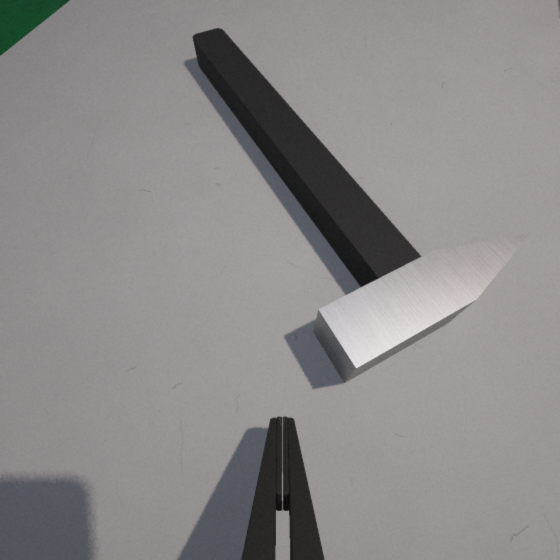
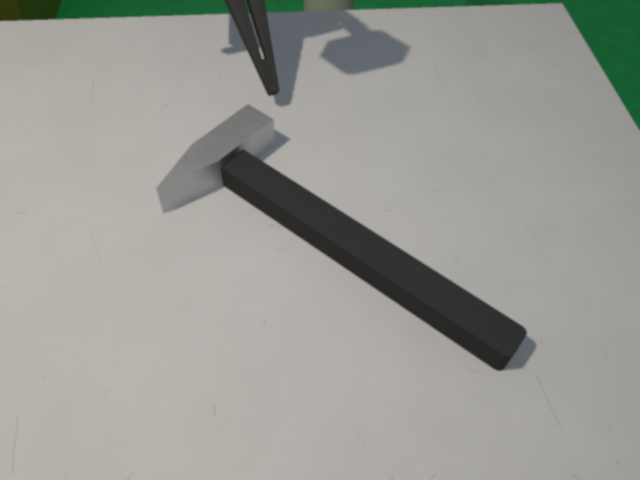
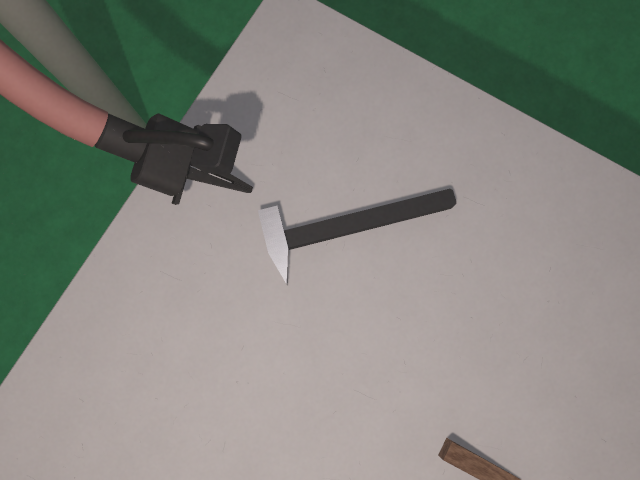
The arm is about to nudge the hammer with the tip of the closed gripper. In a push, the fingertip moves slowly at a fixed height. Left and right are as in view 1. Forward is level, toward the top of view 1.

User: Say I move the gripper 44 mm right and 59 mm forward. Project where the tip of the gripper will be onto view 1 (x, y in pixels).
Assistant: (382, 279)

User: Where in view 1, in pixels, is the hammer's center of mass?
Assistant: (388, 275)

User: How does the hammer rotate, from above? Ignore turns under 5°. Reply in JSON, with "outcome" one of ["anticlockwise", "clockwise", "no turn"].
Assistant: {"outcome": "no turn"}

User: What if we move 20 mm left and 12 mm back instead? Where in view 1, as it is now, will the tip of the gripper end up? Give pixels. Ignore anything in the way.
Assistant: (224, 464)

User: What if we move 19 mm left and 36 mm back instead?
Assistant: (220, 550)

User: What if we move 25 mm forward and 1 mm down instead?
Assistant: (281, 355)
